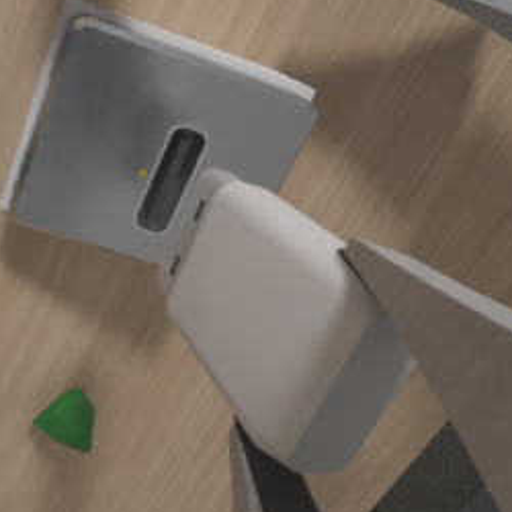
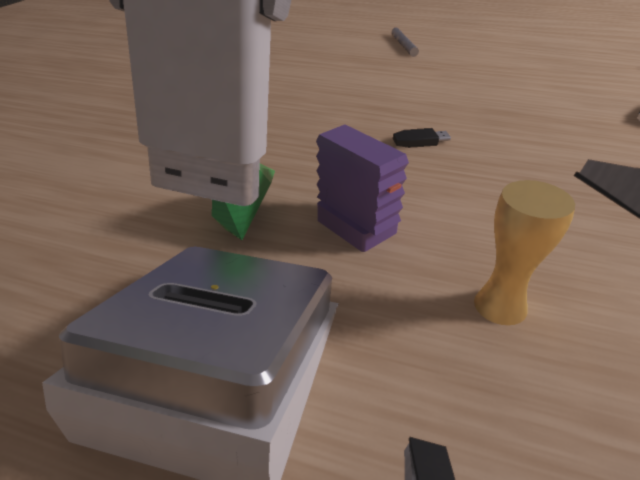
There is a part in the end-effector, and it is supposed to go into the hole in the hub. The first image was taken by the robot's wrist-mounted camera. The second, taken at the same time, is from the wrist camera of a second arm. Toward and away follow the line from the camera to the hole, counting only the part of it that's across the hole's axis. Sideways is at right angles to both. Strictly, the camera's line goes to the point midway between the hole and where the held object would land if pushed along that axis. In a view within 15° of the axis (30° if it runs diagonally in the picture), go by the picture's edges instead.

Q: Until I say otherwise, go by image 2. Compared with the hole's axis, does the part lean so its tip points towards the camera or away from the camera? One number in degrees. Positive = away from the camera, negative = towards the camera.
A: +11
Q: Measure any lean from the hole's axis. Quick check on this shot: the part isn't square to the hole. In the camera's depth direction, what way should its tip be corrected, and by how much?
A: Toward the camera, 11°
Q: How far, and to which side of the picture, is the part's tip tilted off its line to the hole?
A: 2° to the right
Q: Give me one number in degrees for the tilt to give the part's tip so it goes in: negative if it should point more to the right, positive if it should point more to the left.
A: +2°
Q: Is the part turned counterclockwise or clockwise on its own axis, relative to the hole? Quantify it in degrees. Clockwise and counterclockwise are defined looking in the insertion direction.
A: 0°
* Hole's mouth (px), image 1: [169, 182]
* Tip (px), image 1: [193, 231]
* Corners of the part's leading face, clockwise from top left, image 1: [203, 164], [238, 174], [184, 292], [151, 285]
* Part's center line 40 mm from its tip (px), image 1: [311, 352]
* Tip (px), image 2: [204, 190]
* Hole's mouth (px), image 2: [202, 298]
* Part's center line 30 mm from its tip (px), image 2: [200, 61]
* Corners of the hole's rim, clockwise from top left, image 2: [147, 295], [165, 283], [256, 301], [243, 315]
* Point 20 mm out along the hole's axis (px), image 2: [201, 227]
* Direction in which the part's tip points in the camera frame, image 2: [-0.10, 0.84, 0.53]
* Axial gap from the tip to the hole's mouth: 2.94 cm
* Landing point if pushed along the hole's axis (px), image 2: [205, 297]
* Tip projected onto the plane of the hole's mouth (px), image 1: [166, 179]
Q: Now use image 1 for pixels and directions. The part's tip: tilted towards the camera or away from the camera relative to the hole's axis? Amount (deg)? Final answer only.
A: Towards, 5°
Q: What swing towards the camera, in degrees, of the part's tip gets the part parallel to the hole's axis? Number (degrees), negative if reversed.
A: -5
